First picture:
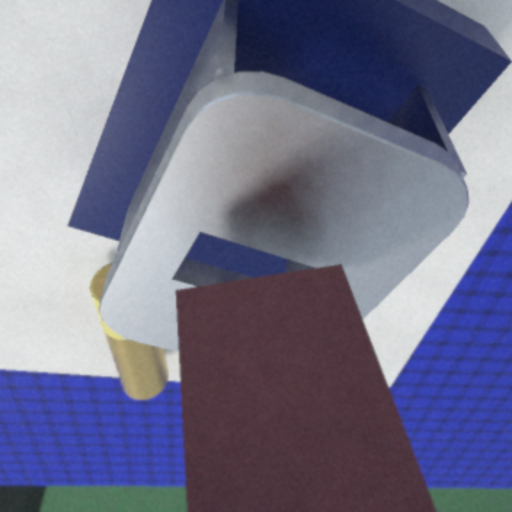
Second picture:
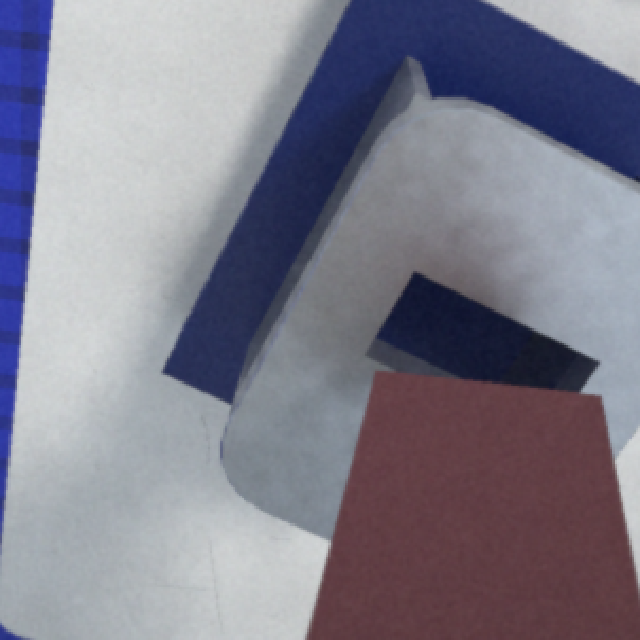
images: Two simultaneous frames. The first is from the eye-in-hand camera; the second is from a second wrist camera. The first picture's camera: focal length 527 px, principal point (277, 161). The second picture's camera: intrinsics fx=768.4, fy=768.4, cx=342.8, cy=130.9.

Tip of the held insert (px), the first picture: (261, 302)
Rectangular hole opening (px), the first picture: (256, 277)
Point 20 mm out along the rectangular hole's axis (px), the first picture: (257, 359)
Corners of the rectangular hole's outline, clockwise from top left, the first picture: (200, 231), (341, 275), (304, 316), (171, 279)
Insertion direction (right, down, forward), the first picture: [-0.03, -0.63, 0.77]
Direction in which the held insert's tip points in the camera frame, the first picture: [-0.19, -0.59, 0.78]
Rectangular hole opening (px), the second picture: (482, 358)
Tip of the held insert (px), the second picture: (482, 427)
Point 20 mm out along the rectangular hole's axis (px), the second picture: (502, 439)
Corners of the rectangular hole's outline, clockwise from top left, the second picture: (414, 270), (601, 362), (545, 441), (364, 355)
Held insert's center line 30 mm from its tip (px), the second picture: (476, 599)
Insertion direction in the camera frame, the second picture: [0.03, -0.27, 0.96]
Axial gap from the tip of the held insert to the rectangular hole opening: 10.4 mm
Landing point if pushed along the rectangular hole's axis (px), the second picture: (474, 386)
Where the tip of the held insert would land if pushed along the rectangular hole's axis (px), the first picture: (260, 262)

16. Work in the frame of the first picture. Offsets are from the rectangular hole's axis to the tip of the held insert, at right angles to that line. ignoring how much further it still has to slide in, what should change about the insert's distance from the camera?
make it farther

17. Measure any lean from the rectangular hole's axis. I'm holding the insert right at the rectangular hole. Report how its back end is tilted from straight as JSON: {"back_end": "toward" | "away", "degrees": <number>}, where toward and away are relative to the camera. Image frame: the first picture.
{"back_end": "toward", "degrees": 2.1}

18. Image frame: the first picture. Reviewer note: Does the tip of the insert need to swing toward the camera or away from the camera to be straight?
The tip needs to swing 2.1° toward the camera.

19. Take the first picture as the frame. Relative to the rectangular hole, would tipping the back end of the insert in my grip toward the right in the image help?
No

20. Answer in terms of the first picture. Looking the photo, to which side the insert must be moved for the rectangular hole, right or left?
Left

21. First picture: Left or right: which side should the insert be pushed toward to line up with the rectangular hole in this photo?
left

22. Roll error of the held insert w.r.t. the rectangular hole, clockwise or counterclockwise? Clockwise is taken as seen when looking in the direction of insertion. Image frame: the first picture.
Counterclockwise

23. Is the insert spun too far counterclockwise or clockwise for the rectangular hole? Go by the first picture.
Counterclockwise
